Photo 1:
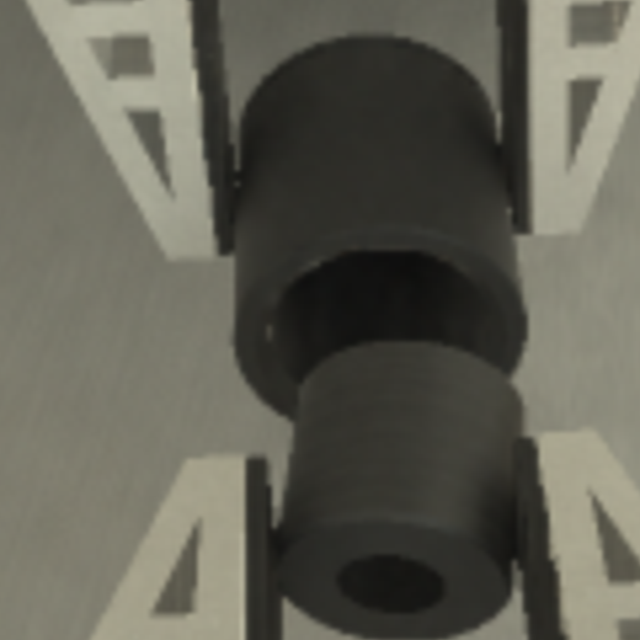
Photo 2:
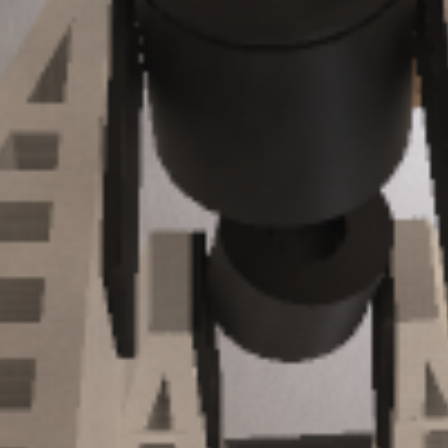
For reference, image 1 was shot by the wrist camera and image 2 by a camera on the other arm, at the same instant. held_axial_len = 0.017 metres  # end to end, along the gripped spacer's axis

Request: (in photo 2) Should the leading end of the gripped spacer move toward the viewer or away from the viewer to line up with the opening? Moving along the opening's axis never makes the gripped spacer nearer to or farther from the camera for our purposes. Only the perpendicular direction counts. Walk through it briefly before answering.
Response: Photo 2: leading end at [307, 226], opening at [282, 123]
Photo 1: leading end at [411, 412], opening at [381, 341]
Let g be the gap along the axis, d the offset away from photo 2's camera, and s the offset to the right in photo 2
s ≈ 2.2 mm
In photo 2 it looks 11.4 mm out along the axis: 0.6 g - 0.8 d + 0.01 s = 11.4
In photo 1 it looks 6.2 mm out along the axis: 0.67 g + 0.74 d - 0.01 s = 6.2
Solving: g = 13.7 mm, d = -4.0 mm
Answer: away
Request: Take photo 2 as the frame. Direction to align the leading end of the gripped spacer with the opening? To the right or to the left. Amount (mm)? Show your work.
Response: Leading end at [307, 226], opening at [282, 123]
Gap along the axis ≈ 13.7 mm
Pushed straight in, it lands at [305, 154]
Its miss has a component of 21.6 px to the right
Scale that way ≈ 9.89 px/mm
Offset = 21.6 / 9.89 = 2.2 mm
Answer: 2.2 mm left
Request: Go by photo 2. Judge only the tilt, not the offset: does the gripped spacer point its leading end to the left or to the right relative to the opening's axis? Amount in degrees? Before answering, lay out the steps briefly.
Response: Leading end at [307, 226]
10 mm back along its center line: [294, 264]
If it were straight, that would be at [308, 274]
The difference has a component of 13.5 px to the left
At about 9.07 px/mm, that's 13.5 / 9.07 = 1.5 mm
Its tail end leans asin(1.5 / 10) = 9° that way, so its leading end points to the right
Answer: 9° right
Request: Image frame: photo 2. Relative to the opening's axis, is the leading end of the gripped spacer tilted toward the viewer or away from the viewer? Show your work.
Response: Leading end at [307, 226]
10 mm back along its center line: [294, 264]
If it were straight, that would be at [308, 274]
The difference has a component of 9.8 px away from the viewer
At about 7.4 px/mm, that's 9.8 / 7.4 = 1.3 mm
Its tail end leans asin(1.3 / 10) = 7° that way, so its leading end points toward the viewer
Answer: toward
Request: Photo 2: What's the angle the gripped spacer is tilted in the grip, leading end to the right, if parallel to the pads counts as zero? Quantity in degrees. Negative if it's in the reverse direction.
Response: 9
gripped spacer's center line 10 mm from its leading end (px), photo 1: [400, 509]
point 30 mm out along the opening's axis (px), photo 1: [397, 592]
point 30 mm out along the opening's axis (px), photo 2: [289, 274]
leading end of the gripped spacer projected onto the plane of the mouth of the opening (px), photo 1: [403, 305]
